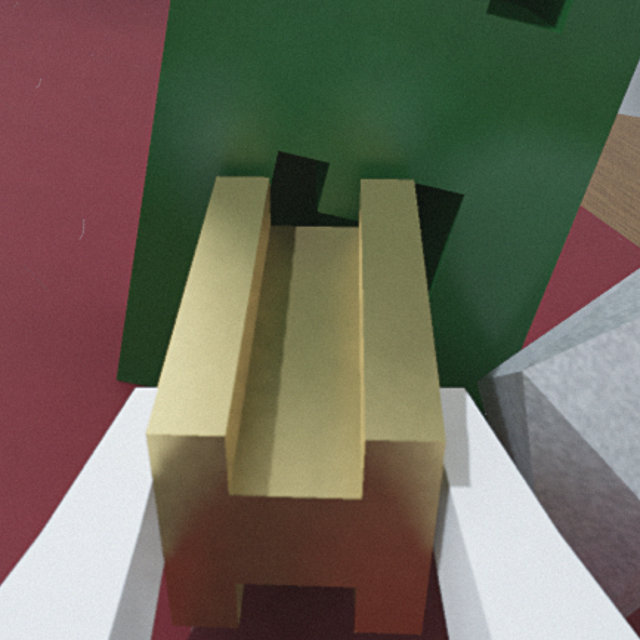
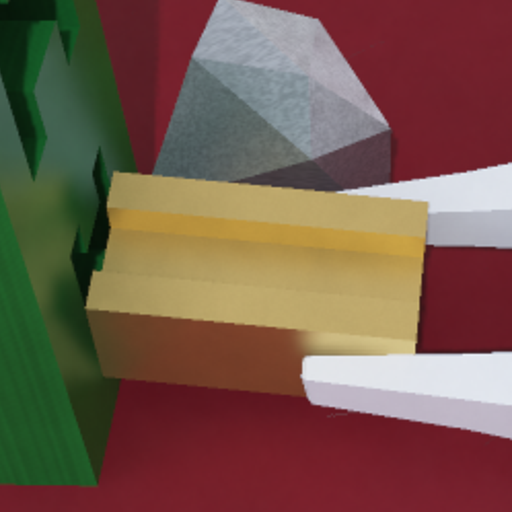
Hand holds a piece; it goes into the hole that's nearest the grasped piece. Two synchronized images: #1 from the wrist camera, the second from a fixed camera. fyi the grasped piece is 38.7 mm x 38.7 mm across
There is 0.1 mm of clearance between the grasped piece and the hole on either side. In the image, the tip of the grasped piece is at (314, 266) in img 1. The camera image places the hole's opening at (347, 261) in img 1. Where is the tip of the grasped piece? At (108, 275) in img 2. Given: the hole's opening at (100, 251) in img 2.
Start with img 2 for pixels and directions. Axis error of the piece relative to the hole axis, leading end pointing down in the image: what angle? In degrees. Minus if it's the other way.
-5
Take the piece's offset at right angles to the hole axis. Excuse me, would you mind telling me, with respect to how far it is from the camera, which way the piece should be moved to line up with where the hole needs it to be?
Farther from the camera
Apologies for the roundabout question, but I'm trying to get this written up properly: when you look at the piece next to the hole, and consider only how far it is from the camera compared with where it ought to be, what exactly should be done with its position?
Move it farther from the camera
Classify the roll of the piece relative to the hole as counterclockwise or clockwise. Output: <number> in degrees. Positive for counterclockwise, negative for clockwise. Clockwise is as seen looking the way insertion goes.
13
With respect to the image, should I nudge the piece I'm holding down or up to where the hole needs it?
up
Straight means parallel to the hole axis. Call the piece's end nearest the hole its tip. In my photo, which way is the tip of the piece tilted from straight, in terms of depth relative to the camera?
Toward the camera
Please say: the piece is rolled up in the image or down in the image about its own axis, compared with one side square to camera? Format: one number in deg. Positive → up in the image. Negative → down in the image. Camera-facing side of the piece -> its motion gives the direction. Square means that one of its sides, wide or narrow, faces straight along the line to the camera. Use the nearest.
27
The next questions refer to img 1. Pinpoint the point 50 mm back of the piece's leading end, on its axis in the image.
(304, 414)
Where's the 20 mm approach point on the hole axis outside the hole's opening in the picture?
(352, 301)
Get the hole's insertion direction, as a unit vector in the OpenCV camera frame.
[0.00, -0.54, 0.84]
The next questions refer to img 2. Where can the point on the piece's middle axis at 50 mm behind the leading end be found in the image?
(303, 294)
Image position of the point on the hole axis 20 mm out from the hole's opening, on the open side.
(176, 251)
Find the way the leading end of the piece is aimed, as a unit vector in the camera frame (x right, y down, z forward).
[-0.99, -0.09, 0.04]
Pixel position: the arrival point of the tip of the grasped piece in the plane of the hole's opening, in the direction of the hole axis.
(95, 275)
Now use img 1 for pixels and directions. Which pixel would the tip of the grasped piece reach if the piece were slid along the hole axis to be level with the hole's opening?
(314, 260)
